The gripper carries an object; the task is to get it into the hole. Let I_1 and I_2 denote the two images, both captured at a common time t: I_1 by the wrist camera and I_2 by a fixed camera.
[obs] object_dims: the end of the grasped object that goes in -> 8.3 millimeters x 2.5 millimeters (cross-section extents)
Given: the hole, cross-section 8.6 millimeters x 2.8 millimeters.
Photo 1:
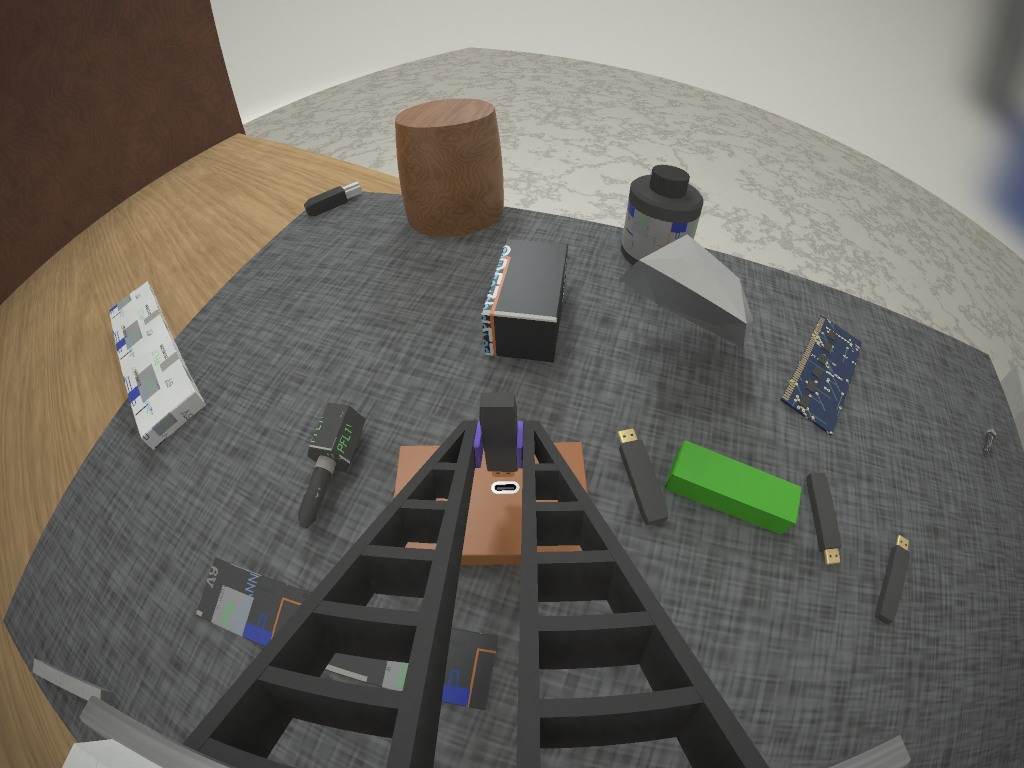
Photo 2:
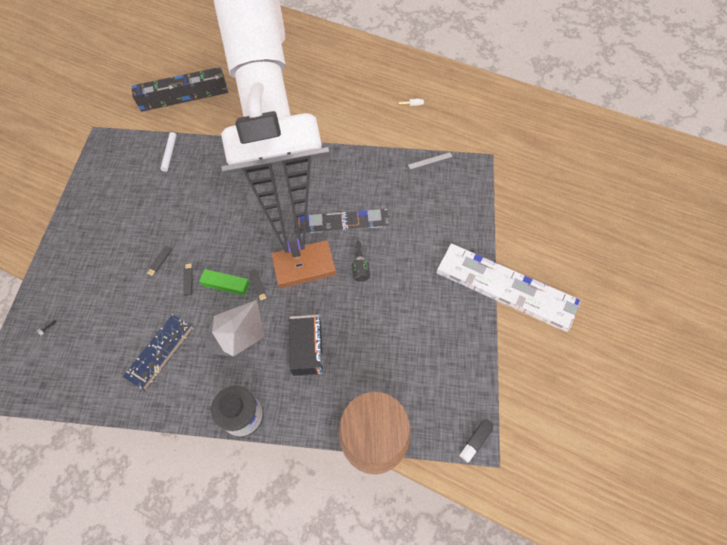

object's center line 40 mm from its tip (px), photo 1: (497, 410)
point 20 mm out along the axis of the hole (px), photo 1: (503, 463)
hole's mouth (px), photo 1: (505, 487)
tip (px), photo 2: (297, 257)
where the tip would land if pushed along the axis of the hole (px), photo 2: (298, 263)
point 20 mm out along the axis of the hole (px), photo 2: (297, 257)
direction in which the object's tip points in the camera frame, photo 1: [0.02, 0.62, 0.79]
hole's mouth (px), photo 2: (299, 265)
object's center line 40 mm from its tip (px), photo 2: (292, 242)
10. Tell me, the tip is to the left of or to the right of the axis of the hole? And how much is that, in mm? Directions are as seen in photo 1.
0 mm
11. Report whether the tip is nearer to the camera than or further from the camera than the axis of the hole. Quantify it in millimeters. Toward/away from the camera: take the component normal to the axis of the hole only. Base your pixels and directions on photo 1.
nearer, 2 mm
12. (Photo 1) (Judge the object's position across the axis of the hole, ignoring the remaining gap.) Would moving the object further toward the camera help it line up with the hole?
No
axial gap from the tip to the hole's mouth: 16 mm
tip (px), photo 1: (503, 474)
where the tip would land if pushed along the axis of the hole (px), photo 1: (505, 492)
